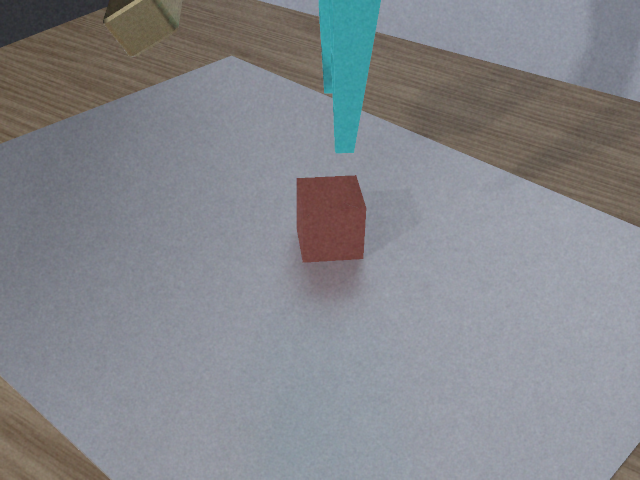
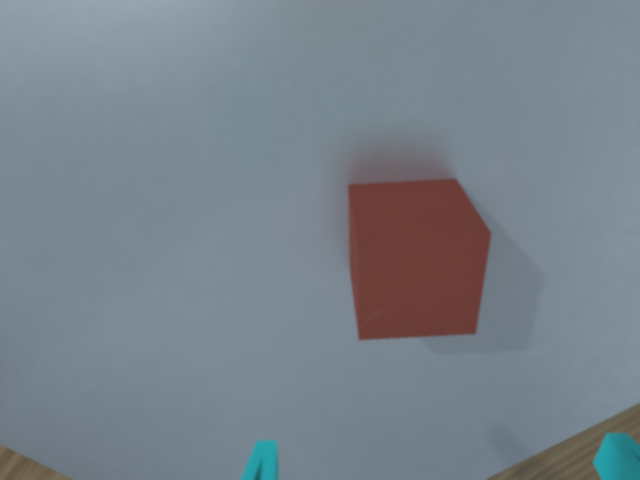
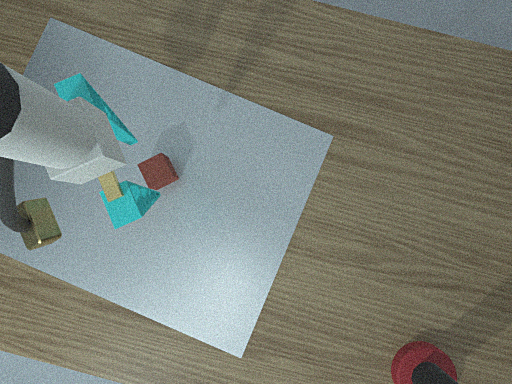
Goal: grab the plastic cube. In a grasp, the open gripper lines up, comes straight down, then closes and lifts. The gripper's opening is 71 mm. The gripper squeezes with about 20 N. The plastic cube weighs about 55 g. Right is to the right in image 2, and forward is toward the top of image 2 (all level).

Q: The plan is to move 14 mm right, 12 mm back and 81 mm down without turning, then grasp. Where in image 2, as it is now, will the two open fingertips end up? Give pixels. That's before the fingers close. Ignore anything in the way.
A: (328, 281) and (515, 278)

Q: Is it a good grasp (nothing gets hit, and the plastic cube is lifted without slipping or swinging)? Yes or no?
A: Yes

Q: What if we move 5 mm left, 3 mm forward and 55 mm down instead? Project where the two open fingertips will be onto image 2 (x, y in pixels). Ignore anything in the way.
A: (269, 289) and (494, 285)

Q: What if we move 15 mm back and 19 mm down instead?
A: (283, 427) and (545, 422)
